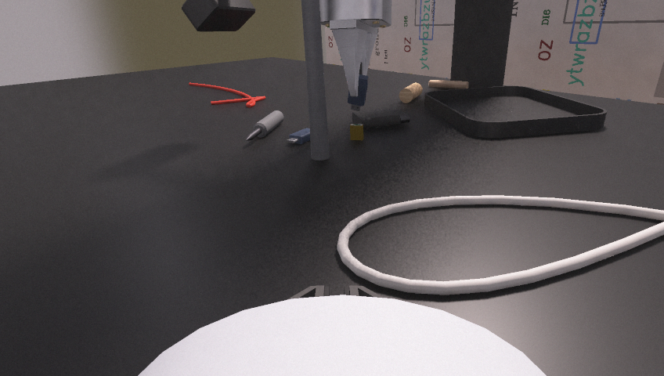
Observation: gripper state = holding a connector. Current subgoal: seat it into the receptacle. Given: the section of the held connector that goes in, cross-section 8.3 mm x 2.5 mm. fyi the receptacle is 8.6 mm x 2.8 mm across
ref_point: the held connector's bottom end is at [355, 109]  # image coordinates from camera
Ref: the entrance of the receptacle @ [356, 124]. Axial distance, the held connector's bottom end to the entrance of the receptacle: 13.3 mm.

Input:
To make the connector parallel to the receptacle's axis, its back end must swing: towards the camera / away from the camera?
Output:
Away
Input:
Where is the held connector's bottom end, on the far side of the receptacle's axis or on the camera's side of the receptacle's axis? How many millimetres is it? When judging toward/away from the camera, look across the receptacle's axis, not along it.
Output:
Hard to tell from this view: somewhere between 11 mm to the camera's side and 3 mm to the far side. A closer look or another angle would help.
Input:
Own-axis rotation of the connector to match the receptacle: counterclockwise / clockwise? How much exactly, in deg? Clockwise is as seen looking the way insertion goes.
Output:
Hard to tell from this view: somewhere between 39° clockwise and 10° counterclockwise. I'd look again from closer, or from another side.
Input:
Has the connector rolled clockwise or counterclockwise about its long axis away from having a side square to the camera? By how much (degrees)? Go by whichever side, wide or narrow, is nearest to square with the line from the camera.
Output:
Unclear from this view: probably between 29° clockwise and 20° counterclockwise. I'd look again from closer, or from another side.
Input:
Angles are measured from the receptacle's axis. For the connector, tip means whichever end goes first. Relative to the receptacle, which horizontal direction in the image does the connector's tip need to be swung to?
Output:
Right
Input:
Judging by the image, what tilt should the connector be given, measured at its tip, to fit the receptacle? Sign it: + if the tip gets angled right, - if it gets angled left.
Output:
8°
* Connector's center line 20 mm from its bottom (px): [358, 89]
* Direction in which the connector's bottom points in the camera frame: [-0.07, 0.71, 0.70]
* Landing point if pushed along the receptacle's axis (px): [355, 124]
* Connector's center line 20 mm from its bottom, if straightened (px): [354, 86]
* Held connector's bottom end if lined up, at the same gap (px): [356, 109]
